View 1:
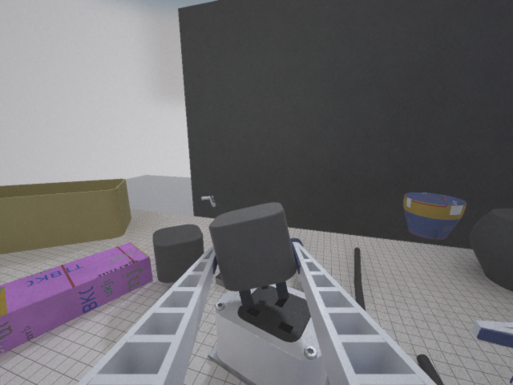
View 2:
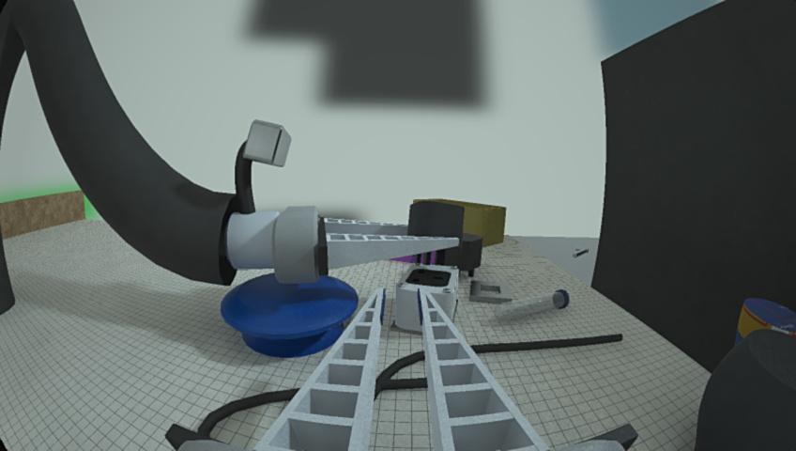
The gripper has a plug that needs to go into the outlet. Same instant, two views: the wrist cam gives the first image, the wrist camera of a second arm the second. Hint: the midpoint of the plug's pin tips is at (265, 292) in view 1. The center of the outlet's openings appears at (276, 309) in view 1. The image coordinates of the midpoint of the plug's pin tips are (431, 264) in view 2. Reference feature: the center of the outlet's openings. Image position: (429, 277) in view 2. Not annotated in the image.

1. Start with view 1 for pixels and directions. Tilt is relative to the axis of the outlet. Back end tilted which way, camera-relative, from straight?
Away from the camera.
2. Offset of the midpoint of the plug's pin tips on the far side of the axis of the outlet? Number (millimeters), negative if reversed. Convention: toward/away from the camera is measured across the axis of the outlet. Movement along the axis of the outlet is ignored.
3.7
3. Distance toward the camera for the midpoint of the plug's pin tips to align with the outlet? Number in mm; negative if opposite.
3.7
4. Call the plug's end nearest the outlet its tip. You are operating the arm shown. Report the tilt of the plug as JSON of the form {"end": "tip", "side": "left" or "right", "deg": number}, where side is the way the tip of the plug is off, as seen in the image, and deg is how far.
{"end": "tip", "side": "right", "deg": 13.3}
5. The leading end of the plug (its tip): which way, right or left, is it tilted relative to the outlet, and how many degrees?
Right, 13.3°
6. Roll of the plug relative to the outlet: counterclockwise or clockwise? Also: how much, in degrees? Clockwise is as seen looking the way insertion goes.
Counterclockwise, 31.9°
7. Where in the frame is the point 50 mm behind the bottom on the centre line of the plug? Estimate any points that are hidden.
(247, 217)
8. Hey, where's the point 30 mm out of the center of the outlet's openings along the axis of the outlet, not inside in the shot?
(277, 267)
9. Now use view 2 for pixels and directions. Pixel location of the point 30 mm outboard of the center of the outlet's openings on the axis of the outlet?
(431, 243)
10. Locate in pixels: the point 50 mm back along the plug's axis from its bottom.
(436, 209)
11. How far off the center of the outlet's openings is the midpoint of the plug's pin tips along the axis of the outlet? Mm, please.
8.9 mm
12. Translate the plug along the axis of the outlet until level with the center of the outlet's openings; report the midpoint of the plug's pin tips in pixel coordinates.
(431, 274)
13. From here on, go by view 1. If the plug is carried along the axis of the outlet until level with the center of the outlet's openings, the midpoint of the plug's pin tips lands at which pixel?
(265, 304)
